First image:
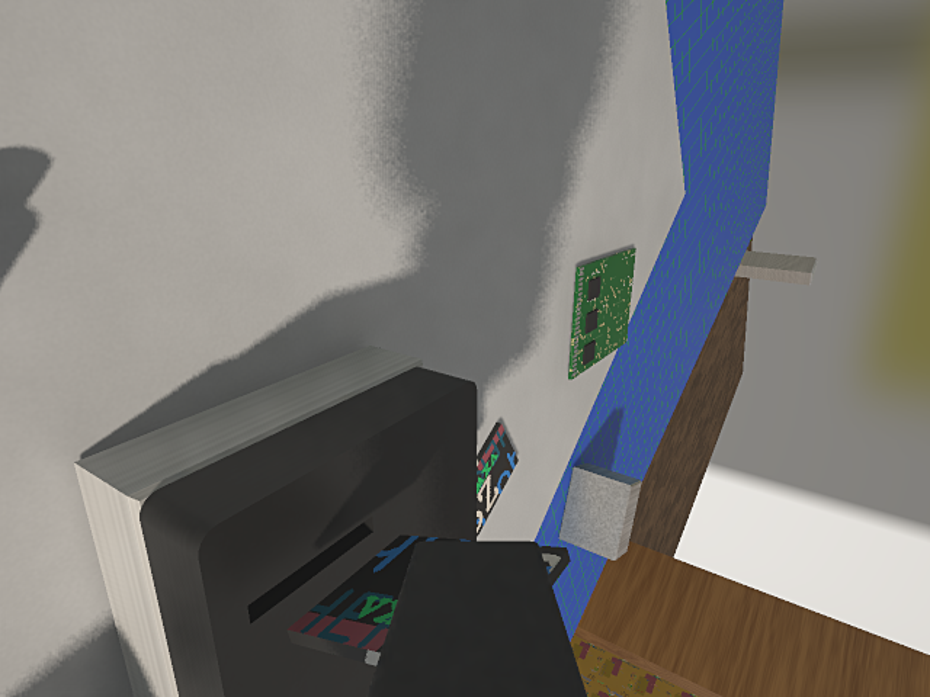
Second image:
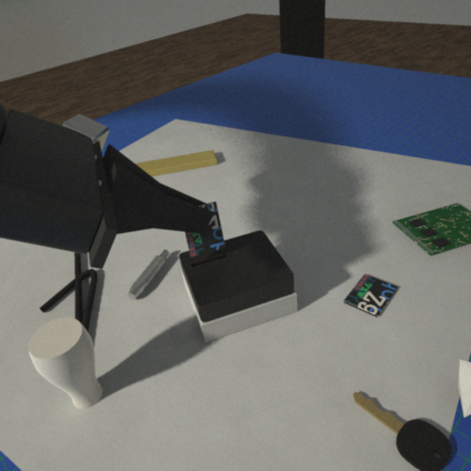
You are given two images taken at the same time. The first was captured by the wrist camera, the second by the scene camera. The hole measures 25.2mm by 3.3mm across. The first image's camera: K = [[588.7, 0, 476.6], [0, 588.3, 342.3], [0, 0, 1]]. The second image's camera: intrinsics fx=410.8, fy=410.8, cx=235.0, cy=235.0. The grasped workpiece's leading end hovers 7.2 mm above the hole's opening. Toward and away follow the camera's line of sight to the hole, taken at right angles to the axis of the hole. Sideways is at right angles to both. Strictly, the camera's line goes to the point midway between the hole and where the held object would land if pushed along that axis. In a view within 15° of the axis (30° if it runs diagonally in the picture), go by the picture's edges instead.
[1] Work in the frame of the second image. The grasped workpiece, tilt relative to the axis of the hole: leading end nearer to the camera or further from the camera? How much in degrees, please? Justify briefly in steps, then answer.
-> If it were straight, the grasped workpiece would be seen about 52° from end-on
It's seen about 71° from end-on
Its rear end leans 71 - 52 = 19° further from the camera, so its leading end points nearer to the camera
Answer: 19 deg nearer
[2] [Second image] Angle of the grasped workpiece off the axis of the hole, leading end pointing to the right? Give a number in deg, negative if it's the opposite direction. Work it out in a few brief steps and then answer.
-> Leading end at (208, 252)
30 mm back along its center line: (198, 208)
If it were straight, that would be at (201, 214)
The difference has a component of 1.7 px to the left
At about 1.59 px/mm, that's 1.7 / 1.59 = 1.1 mm
Its rear end leans asin(1.1 / 30) = 2° that way, so its leading end points to the right
Answer: +2
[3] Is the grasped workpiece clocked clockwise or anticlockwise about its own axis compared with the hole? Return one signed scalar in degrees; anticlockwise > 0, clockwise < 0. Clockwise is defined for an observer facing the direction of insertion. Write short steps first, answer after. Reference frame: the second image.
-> Across its leading end, its midline runs from (190, 256) to (225, 247)
Matched to the hole, that would run from (190, 256) to (225, 247)
So it's rolled about 0°
Answer: 0
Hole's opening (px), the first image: (317, 564)
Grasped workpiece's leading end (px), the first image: (351, 583)
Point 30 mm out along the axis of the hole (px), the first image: (473, 652)
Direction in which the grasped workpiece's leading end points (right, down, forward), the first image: [-0.79, 0.14, 0.59]
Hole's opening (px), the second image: (209, 260)
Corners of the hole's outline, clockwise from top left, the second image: (190, 264), (226, 253), (227, 256), (191, 267)
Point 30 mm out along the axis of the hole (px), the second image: (202, 224)
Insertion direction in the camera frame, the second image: [0.10, 0.80, 0.59]
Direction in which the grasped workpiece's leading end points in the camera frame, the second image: [0.18, 0.94, 0.30]
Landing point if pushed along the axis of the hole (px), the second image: (209, 260)
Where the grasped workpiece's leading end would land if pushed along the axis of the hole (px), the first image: (318, 564)
